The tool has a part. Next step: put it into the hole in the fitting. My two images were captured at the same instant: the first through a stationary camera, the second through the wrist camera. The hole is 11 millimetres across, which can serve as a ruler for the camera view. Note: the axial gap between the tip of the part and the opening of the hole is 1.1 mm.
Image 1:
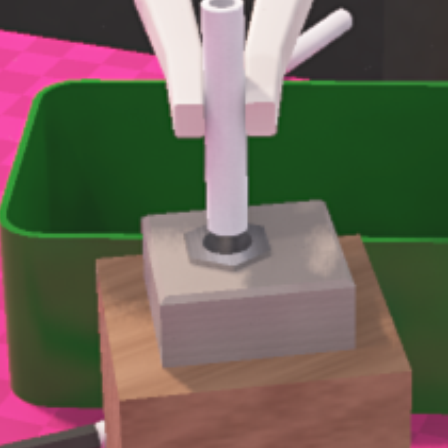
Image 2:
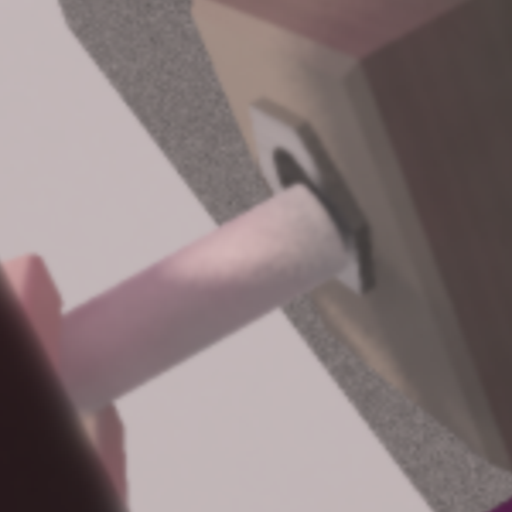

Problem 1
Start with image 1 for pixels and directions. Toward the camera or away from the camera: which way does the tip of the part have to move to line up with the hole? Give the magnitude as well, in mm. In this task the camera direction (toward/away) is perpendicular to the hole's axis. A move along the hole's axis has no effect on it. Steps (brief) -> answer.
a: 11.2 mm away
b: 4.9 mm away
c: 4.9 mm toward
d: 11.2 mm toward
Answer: Image 1: tip at x=227, y=225, hole at x=227, y=241
Image 2: tip at x=320, y=227, hole at x=304, y=199
Let g be the gap along the axis, d the offset away from image 1's camera, and s the offset to the right in image 1
s ≈ 0.2 mm
In image 1 it looks 3.4 mm out along the axis: 0.86 g + 0.51 d = 3.4
In image 2 it looks 0.0 mm out along the axis: 0.97 g - 0.21 d + 0.14 s = 0.0
Solving: g = 1.0 mm, d = 4.9 mm
Answer: c
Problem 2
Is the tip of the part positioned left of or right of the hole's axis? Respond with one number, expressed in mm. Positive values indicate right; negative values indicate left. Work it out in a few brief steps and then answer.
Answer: Tip at x=227, y=225, hole at x=227, y=241
Gap along the axis ≈ 1.1 mm
Pushed straight in, it lands at x=227, y=229
Its miss has a component of 0.9 px right
Scale that way ≈ 4.59 px/mm
Offset = 0.9 / 4.59 = 0.2 mm
Answer: 0.2
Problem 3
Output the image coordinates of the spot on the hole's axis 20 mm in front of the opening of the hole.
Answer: x=225, y=160
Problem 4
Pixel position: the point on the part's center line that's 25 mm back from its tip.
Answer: x=225, y=125
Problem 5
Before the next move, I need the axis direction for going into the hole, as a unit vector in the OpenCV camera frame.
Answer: [0.02, 0.91, 0.41]
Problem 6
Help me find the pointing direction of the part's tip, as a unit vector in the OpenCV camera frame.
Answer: [0.02, 0.91, 0.41]
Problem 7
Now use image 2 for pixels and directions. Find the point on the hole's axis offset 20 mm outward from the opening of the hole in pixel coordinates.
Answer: x=115, y=304
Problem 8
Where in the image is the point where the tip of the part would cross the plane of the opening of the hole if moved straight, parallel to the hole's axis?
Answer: x=330, y=221
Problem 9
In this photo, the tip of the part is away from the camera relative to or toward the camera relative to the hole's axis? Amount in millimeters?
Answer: 4.0 mm toward
